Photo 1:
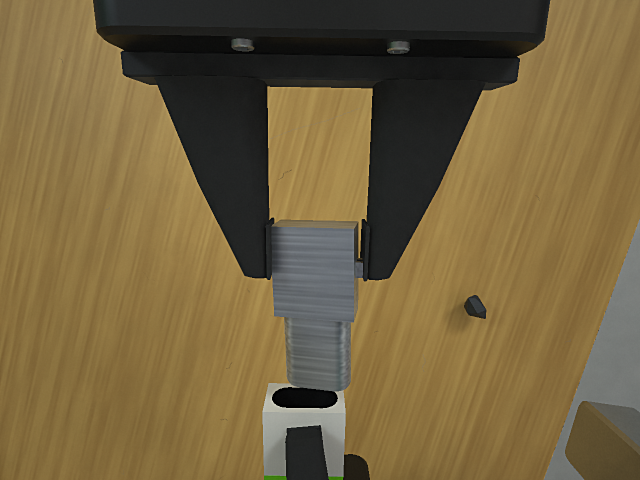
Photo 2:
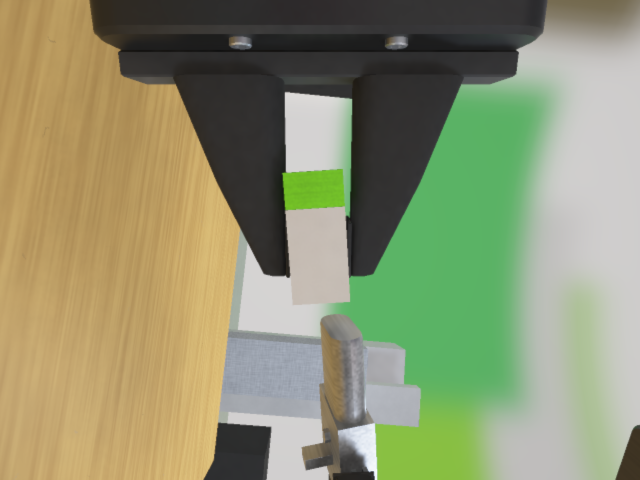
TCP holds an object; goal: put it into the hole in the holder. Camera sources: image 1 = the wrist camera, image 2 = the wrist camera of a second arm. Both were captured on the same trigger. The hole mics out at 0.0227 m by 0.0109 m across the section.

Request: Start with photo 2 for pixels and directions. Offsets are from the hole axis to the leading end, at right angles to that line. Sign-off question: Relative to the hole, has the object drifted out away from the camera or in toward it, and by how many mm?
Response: In toward the camera, 5 mm
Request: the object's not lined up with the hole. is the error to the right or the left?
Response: to the right
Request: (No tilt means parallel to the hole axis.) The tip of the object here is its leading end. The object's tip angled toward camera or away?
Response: toward
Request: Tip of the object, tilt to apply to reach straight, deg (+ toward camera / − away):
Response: -2°
